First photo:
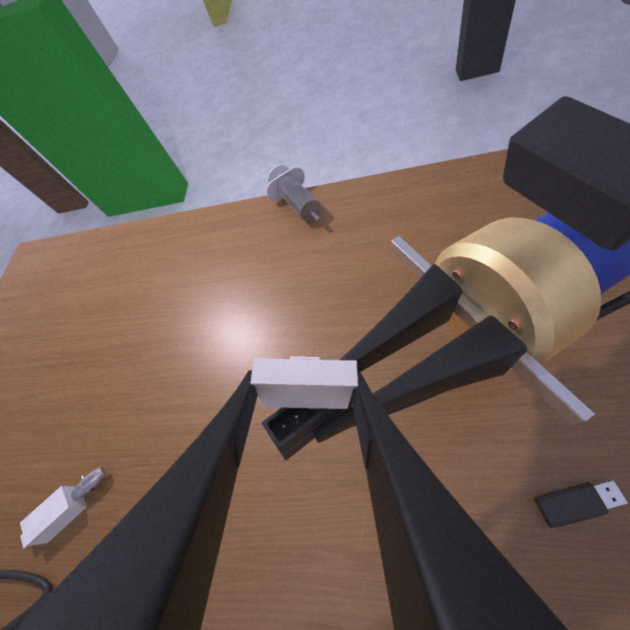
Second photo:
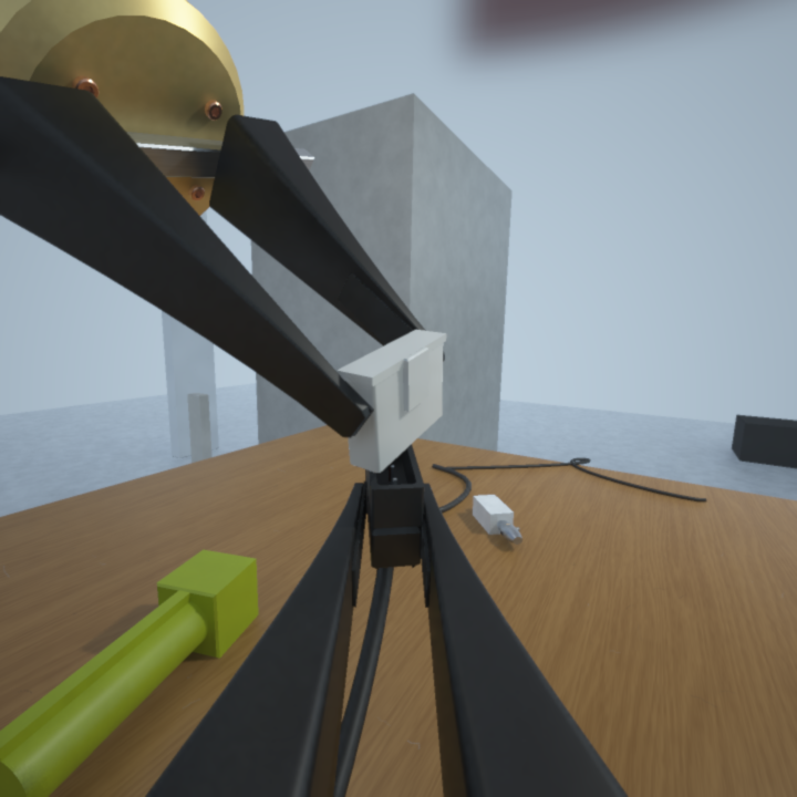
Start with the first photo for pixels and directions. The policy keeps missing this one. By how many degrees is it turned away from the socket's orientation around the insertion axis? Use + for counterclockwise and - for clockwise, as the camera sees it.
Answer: -38°
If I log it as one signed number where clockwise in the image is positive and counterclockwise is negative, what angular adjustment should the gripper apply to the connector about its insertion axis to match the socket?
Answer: -38°
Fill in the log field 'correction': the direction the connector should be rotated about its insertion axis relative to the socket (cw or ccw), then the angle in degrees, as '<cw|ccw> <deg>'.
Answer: ccw 38
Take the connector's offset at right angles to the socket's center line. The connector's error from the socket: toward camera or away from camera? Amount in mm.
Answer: Away from camera, 2.5 mm.
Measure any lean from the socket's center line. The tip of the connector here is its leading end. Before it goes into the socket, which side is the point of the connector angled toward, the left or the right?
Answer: It's angled toward the left.
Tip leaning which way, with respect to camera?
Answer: Away from the camera.
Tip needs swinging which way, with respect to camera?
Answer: Toward the camera.
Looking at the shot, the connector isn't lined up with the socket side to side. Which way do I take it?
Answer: Right
